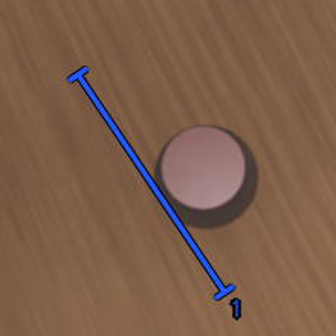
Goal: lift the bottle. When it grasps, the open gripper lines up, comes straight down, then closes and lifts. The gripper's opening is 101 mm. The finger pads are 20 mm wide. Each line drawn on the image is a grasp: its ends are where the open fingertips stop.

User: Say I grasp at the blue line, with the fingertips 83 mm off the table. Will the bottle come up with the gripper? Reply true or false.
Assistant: false
